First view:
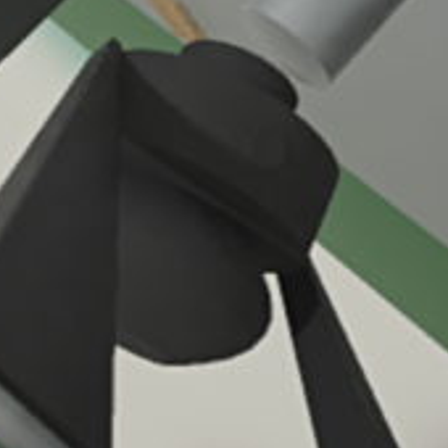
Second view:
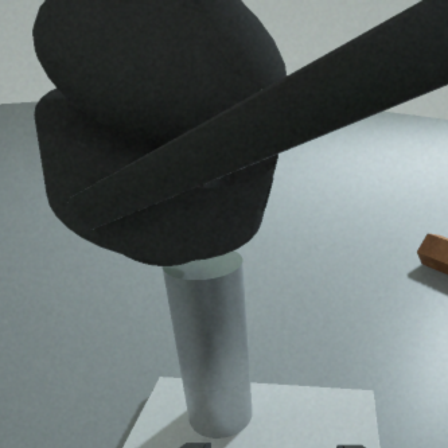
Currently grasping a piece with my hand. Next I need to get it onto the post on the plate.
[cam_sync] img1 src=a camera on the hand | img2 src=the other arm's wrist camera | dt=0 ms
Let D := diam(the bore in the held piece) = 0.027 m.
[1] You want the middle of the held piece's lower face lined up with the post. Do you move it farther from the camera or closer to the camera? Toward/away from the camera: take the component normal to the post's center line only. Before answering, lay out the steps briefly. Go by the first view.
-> The first view: leading end at [238, 77], post at [283, 49]
The second view: leading end at [159, 235], post at [202, 261]
Let g be the gap along the axis, d the offset away from the first view's camera, and s the offset to the right in the first view
s ≈ -2.9 mm
In the first view it looks 11.7 mm out along the axis: 0.96 g + 0.3 d = 11.7
In the second view it looks -12.0 mm across the axis (right is positive): -1.0 d - 0.02 s = -12.0
Solving: g = 8.4 mm, d = 12.1 mm
Final answer: Closer
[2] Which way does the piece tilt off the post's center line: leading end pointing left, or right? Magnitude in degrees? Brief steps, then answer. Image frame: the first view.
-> Leading end at [238, 77]
50 mm back along its center line: [141, 276]
If it were straight, that would be at [86, 241]
The difference has a component of 62.6 px right
At about 4.82 px/mm, that's 62.6 / 4.82 = 13.0 mm
Its back end leans asin(13.0 / 50) = 15° that way, so its leading end points left
Final answer: Left, 15 degrees
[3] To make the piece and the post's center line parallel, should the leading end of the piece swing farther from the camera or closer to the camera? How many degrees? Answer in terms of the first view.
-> Closer, 13 degrees
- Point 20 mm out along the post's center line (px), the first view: [222, 115]
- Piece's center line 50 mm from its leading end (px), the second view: [170, 50]
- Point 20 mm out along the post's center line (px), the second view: [195, 197]
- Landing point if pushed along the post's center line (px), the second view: [164, 261]
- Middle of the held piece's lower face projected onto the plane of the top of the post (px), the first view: [263, 51]
